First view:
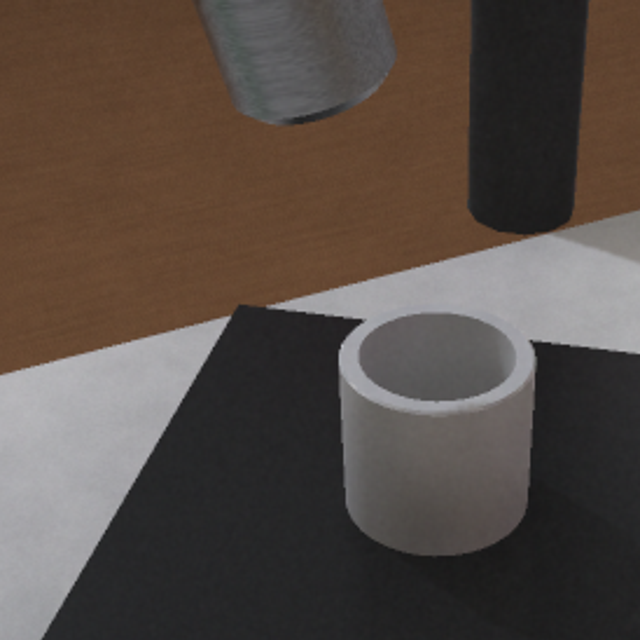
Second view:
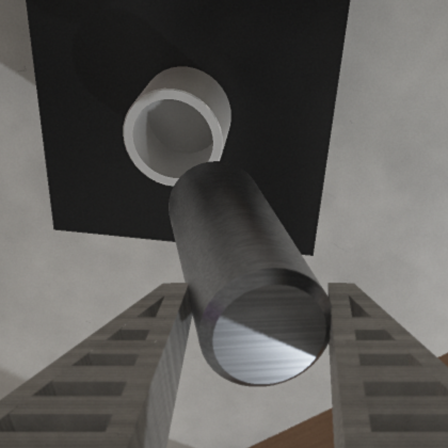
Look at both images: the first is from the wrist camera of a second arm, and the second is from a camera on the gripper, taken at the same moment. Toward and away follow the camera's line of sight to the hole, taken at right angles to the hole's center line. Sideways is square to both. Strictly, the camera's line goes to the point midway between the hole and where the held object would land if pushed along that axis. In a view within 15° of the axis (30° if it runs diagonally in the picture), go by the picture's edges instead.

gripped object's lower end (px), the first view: (318, 87)
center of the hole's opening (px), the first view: (437, 355)
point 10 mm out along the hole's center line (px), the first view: (437, 297)
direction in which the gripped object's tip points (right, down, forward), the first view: [0.22, 0.69, 0.69]
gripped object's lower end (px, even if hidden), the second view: (214, 204)
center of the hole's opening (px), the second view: (173, 140)
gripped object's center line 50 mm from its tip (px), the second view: (253, 296)
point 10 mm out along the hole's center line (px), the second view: (167, 151)
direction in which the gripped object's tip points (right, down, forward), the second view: [-0.26, -0.49, 0.83]
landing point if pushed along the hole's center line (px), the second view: (229, 151)
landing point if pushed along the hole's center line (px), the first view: (331, 336)
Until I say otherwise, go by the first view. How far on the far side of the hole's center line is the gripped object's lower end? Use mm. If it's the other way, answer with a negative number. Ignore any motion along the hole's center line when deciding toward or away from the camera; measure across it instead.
5.5
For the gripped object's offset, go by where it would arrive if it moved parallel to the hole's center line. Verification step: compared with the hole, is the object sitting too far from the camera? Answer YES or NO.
YES
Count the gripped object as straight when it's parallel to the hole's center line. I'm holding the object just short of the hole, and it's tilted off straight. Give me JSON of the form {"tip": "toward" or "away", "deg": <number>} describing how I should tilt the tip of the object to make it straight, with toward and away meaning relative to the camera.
{"tip": "toward", "deg": 2}
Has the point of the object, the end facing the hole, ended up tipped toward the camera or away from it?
Away from it
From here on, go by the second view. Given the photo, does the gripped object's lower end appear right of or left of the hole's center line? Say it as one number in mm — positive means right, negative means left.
16.5
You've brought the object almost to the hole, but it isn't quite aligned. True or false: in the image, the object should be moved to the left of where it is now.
True
